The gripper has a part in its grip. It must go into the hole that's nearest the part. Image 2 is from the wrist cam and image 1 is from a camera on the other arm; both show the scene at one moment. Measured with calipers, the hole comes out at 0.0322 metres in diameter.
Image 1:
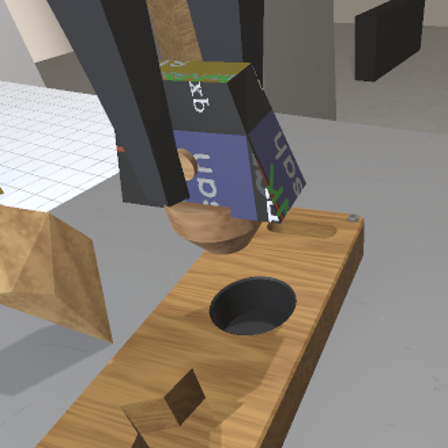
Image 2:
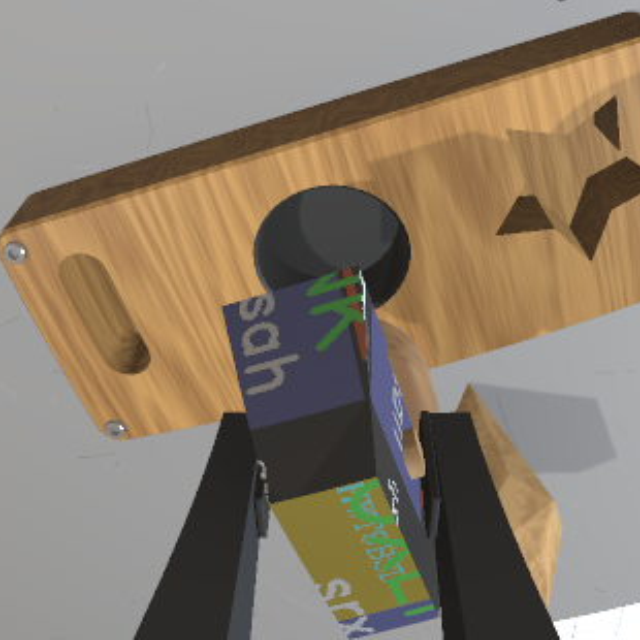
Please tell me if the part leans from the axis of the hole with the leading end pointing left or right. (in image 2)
left

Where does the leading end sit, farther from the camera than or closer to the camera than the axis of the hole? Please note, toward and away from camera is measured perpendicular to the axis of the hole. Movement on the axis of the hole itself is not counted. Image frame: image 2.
farther

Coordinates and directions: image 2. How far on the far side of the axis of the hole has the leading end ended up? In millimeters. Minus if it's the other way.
5.4

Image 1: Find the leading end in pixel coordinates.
(227, 239)

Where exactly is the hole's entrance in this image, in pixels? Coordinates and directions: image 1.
(252, 303)

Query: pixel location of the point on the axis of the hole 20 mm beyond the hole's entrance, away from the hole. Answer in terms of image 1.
(243, 261)

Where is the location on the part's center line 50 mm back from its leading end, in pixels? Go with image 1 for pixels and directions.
(181, 76)

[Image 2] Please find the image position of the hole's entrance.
(332, 256)

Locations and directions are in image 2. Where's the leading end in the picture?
(335, 353)

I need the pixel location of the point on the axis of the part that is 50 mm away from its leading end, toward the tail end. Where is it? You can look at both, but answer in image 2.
(360, 560)

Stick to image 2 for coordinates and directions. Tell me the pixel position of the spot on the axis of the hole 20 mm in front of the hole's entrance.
(334, 308)

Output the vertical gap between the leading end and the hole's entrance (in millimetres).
27.6 mm

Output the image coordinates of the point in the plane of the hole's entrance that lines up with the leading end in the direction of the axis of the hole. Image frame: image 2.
(332, 278)

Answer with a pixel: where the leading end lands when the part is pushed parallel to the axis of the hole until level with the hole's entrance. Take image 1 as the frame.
(242, 298)

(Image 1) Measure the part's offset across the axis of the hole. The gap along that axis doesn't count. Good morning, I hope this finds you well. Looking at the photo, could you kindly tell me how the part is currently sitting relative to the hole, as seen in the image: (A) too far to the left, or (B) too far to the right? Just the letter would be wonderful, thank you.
A

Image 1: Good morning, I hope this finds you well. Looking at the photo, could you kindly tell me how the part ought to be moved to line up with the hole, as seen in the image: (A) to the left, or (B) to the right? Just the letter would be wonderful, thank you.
B
